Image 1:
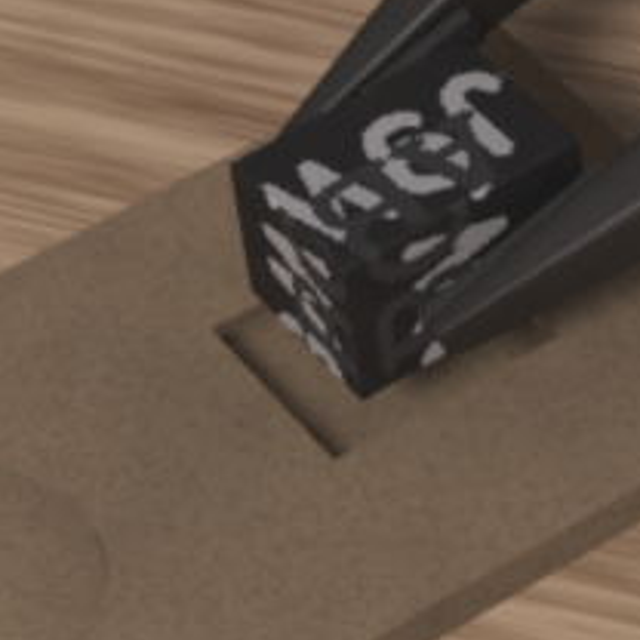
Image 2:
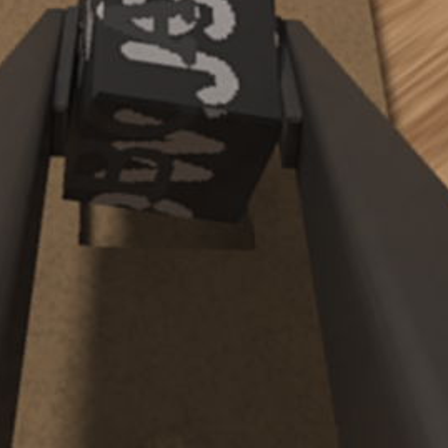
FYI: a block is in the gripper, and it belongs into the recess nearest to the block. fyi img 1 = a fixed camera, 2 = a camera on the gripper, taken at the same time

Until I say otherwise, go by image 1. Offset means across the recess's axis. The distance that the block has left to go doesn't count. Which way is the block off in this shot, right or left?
It's off to the right.
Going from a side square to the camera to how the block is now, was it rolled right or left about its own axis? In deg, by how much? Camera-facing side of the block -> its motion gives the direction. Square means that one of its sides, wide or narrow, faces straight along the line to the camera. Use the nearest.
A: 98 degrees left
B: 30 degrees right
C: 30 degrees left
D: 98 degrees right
B
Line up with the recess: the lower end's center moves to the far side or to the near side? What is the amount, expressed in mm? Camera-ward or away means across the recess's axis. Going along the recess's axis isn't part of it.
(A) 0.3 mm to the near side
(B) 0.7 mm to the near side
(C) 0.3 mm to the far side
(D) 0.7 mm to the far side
D
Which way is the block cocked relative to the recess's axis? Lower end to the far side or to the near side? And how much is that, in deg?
Near side, 2 degrees
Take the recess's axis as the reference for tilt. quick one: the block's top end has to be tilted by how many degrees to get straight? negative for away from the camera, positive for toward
+2°
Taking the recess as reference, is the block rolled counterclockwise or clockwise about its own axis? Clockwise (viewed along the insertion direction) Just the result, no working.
Clockwise
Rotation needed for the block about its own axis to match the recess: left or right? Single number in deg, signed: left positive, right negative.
-3
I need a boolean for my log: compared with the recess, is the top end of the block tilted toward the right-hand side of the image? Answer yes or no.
no
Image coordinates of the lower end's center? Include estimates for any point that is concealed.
(420, 282)
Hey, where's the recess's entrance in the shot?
(385, 332)
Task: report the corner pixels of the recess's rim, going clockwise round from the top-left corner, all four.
(210, 328), (434, 210), (561, 335), (334, 460)
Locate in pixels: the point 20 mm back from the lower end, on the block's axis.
(403, 156)
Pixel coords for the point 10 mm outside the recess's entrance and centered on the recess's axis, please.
(390, 274)
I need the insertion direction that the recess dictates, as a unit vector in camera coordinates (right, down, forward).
[0.02, 0.71, 0.70]
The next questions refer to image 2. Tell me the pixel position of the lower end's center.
(150, 114)
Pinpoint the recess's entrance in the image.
(163, 140)
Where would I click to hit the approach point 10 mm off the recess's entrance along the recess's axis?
(171, 101)
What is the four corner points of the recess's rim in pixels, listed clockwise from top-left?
(81, 42), (239, 47), (255, 250), (78, 245)
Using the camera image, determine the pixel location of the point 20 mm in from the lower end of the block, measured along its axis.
(187, 13)
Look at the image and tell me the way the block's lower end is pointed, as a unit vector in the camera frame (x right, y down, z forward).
[-0.20, 0.69, 0.69]
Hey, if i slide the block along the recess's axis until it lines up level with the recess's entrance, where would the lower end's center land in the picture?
(143, 152)
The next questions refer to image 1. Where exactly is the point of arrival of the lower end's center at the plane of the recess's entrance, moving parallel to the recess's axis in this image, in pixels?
(415, 339)
